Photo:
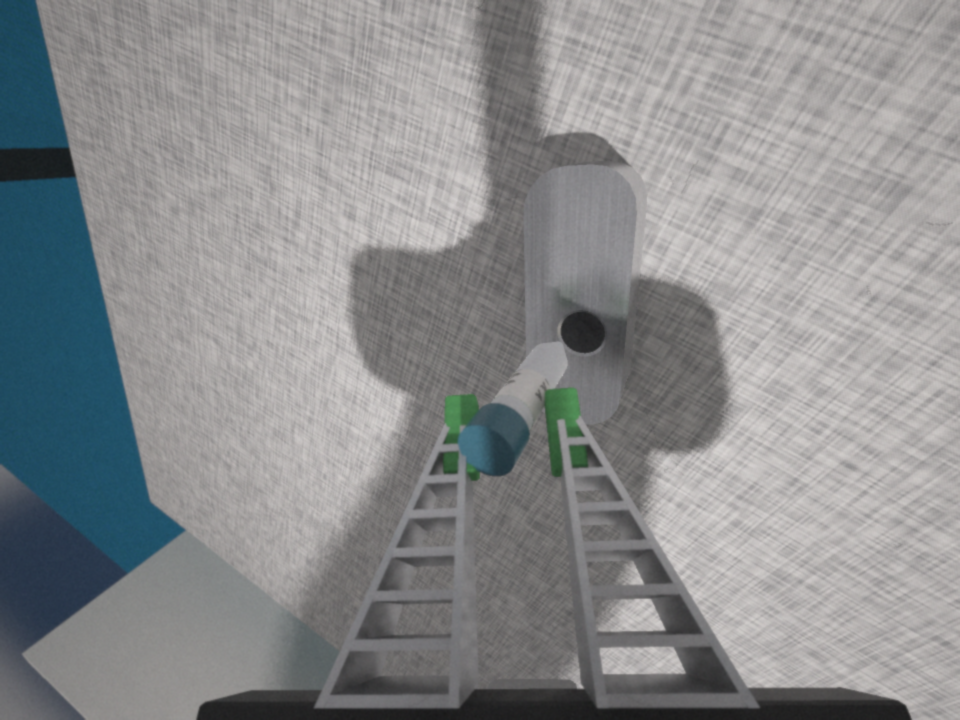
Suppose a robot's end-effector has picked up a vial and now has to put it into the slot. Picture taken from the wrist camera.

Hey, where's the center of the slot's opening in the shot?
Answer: (581, 333)
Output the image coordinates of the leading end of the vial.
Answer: (558, 345)
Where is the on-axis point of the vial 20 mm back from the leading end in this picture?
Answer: (535, 379)
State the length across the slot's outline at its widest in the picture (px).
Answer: 45
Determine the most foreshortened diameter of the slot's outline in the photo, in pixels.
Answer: 41
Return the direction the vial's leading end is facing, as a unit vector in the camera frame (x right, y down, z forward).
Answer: [0.44, -0.45, 0.78]
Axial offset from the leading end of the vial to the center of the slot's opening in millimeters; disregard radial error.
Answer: 9.5 mm
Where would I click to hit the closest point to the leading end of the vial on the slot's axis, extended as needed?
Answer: (573, 346)
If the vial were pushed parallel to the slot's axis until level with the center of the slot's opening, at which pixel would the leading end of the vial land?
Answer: (567, 333)
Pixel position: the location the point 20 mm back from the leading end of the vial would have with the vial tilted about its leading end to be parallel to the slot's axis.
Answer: (536, 376)
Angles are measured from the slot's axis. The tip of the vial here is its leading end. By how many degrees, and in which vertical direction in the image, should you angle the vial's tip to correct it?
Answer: 2° down
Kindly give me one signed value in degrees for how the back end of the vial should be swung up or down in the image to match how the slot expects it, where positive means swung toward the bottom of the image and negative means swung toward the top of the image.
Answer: -2°
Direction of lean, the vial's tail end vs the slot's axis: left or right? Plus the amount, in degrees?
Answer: 1° left
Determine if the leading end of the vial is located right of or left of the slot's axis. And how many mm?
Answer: 4.3 mm left
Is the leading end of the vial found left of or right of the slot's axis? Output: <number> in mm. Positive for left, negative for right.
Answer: 4.3
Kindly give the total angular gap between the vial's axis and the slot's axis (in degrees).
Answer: 3
